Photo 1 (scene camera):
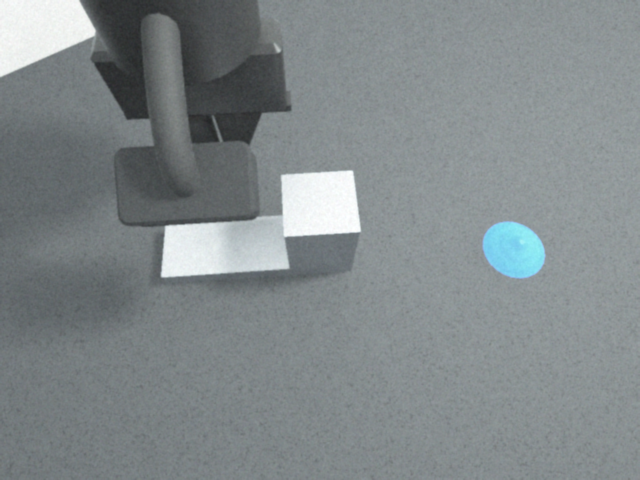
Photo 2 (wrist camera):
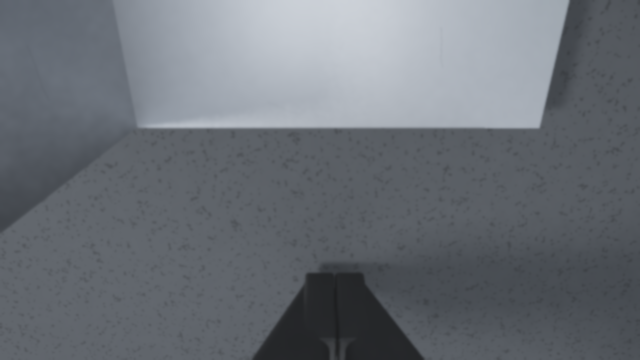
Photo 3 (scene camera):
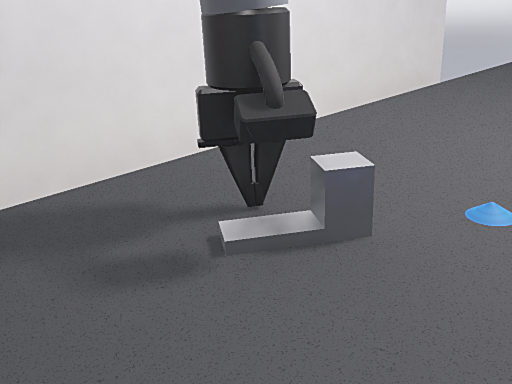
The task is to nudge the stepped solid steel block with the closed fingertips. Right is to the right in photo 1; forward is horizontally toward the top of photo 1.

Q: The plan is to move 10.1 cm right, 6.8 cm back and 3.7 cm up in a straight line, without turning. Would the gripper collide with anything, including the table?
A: Yes
